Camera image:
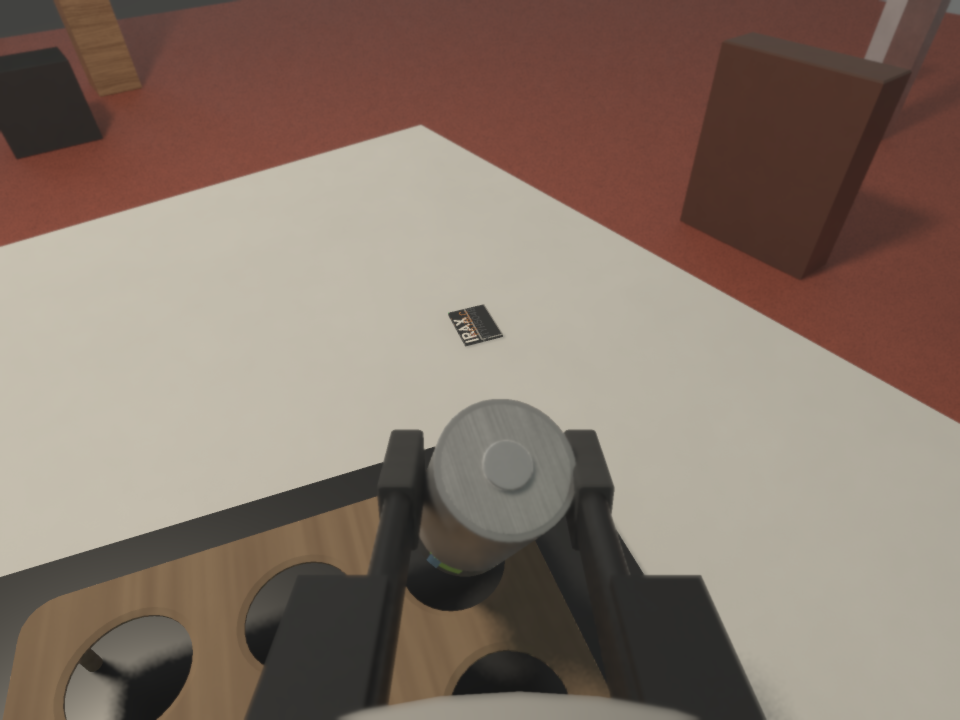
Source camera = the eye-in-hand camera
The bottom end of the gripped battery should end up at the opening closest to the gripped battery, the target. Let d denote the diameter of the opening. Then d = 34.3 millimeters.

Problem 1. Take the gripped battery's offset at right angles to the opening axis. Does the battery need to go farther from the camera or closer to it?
Closer to the camera, by 3.4 mm.
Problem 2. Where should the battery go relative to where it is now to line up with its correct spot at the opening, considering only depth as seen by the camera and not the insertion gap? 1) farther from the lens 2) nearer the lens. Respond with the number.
2
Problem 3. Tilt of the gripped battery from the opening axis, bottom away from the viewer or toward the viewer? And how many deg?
away, 22°
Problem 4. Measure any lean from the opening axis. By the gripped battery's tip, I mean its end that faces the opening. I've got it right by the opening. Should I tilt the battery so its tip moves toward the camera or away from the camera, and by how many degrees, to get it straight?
Tip toward the camera, 22°
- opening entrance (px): (452,558)
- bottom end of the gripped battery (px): (464,521)
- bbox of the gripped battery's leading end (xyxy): [411, 470, 515, 576]
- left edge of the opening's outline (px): (400,563)
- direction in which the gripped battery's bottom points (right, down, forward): [-0.18, 0.44, 0.88]
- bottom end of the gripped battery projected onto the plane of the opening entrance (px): (465,547)
